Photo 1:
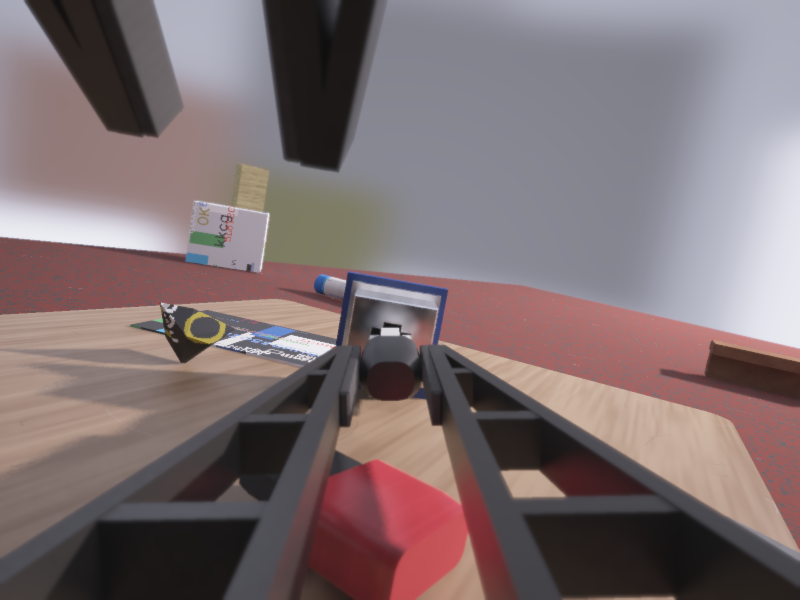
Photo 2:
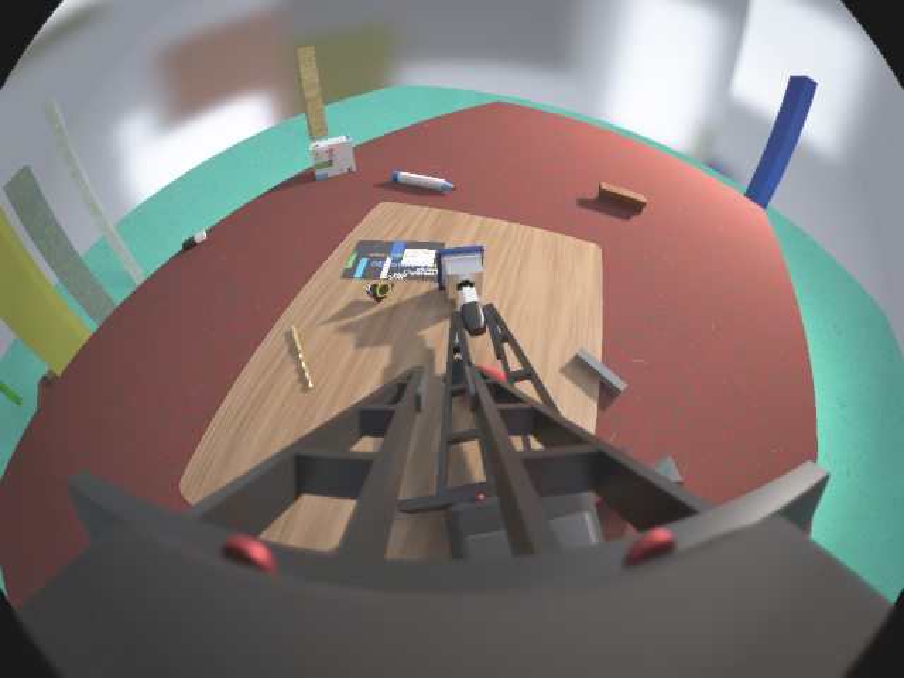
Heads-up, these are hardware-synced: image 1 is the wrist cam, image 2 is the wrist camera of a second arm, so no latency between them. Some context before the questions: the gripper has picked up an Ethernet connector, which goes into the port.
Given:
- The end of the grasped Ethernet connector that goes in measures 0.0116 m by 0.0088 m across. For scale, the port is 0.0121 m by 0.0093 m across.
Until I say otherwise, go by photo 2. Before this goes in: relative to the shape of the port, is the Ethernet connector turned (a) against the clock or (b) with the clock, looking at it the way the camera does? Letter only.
a
